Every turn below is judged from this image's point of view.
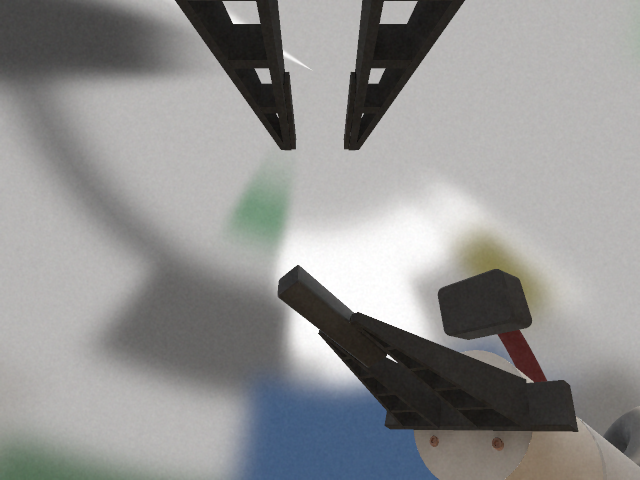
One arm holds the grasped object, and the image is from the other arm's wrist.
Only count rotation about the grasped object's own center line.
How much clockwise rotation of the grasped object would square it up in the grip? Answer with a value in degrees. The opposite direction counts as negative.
27.7
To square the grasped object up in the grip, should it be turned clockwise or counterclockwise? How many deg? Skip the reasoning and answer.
27.7 deg clockwise
